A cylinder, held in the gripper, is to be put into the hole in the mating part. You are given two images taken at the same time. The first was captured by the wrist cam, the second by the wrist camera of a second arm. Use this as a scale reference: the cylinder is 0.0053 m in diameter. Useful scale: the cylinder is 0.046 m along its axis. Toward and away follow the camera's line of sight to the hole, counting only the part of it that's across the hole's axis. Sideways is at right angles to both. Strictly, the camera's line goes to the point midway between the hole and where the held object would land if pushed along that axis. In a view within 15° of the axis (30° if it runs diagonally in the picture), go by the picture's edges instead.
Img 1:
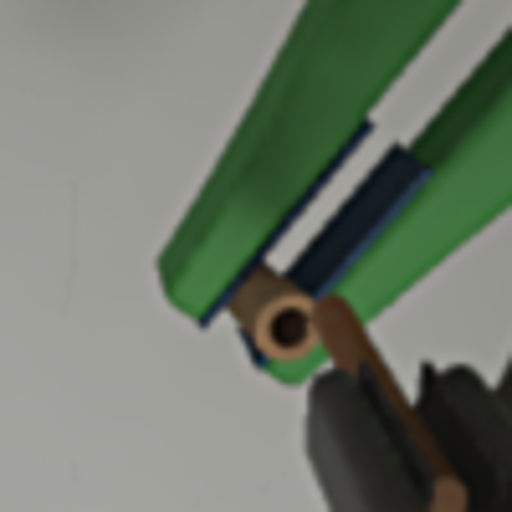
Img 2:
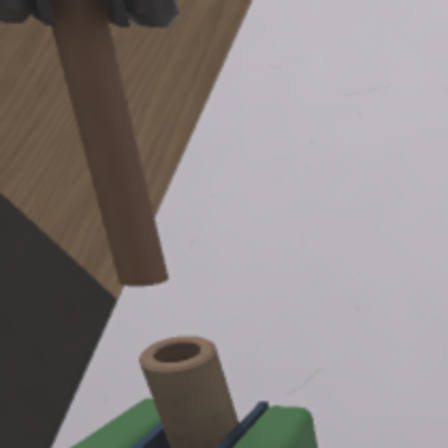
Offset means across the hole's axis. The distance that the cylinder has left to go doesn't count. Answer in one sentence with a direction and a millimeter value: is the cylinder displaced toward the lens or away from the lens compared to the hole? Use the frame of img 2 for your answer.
It is displaced 5.4 mm toward the lens.

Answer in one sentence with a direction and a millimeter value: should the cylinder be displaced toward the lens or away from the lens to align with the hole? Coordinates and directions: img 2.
It should be displaced 5.4 mm away from the lens.

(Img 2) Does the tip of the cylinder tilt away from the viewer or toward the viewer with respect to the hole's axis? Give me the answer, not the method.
toward

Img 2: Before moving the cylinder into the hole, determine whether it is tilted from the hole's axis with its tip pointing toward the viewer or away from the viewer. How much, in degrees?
toward, 7°

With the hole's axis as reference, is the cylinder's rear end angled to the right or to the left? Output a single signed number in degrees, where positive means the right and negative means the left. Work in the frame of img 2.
4

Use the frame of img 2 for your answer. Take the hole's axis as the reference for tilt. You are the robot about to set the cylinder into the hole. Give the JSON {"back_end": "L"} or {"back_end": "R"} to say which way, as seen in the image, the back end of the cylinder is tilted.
{"back_end": "R"}
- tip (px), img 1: (331, 314)
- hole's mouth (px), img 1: (290, 328)
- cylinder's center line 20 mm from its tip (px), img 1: (369, 382)
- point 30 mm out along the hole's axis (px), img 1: (363, 398)
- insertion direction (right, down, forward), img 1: [-0.09, -0.36, 0.93]
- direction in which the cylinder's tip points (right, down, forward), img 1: [0.00, -0.47, 0.88]
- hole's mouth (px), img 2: (177, 351)
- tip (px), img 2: (144, 280)
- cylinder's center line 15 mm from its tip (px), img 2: (112, 151)
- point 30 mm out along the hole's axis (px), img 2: (100, 123)
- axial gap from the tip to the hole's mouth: 13.1 mm
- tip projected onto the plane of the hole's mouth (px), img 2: (175, 371)
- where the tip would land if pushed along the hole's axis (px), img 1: (301, 289)

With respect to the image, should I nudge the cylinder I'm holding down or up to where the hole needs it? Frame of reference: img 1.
down

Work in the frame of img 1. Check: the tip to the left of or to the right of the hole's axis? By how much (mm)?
right, 1.1 mm
